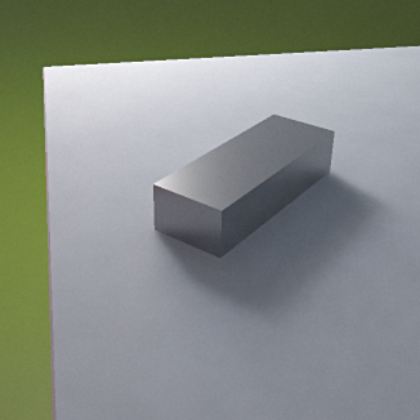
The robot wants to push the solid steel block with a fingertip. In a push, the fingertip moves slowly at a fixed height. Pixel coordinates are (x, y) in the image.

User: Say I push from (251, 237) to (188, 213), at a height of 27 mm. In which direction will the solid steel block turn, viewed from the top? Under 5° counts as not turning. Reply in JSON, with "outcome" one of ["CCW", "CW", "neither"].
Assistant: {"outcome": "CW"}
